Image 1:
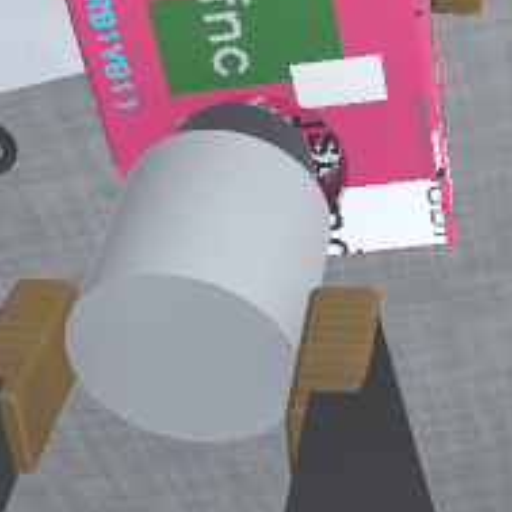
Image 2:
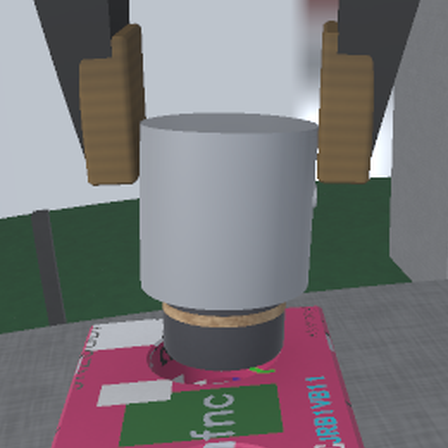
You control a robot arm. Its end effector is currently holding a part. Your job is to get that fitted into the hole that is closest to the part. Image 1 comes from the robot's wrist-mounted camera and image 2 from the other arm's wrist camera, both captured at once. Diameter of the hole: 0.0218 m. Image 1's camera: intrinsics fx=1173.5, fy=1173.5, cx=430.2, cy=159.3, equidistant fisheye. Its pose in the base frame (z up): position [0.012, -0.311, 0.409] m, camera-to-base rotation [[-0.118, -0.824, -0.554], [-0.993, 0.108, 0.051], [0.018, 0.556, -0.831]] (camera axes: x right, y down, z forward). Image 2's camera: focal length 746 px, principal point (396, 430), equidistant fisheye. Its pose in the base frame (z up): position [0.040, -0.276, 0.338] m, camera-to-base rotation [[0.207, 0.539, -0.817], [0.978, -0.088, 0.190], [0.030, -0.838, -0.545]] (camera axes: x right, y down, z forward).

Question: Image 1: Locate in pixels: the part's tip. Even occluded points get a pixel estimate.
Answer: (242, 161)
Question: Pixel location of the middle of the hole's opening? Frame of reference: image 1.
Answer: (261, 170)
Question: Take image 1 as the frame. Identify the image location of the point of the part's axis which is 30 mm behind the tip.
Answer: (192, 327)
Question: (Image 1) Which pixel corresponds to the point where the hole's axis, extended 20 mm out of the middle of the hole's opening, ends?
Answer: (244, 266)
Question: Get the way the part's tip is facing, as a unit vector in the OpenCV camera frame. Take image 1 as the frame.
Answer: [0.06, -0.60, 0.80]
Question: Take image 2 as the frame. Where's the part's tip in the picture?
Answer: (223, 346)
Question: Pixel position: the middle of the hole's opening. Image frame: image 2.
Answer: (214, 350)
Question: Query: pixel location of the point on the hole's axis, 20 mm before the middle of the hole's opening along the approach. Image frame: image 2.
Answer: (204, 234)
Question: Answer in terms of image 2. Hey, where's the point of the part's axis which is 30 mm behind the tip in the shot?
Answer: (228, 159)
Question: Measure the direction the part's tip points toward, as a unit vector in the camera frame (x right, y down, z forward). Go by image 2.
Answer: [-0.10, 0.86, 0.49]
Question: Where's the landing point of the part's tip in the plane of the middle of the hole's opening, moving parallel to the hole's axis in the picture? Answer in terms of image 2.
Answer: (224, 358)
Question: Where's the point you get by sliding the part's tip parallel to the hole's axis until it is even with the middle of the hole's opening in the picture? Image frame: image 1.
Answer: (244, 152)
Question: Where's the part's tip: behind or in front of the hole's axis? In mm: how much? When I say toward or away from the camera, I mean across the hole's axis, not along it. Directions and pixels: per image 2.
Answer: In front, 3 mm
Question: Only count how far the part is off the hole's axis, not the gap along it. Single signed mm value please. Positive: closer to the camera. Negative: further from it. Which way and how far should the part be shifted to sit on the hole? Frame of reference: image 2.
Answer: -3
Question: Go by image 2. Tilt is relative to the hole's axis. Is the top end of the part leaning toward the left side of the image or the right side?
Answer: Right side
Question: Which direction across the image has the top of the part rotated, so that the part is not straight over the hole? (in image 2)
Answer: Right
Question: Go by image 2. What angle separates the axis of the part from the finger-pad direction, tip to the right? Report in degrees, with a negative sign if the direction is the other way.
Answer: -2
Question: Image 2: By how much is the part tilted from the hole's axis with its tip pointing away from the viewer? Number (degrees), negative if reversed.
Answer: -2
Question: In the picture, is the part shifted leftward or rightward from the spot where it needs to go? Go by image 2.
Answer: It's shifted rightward.
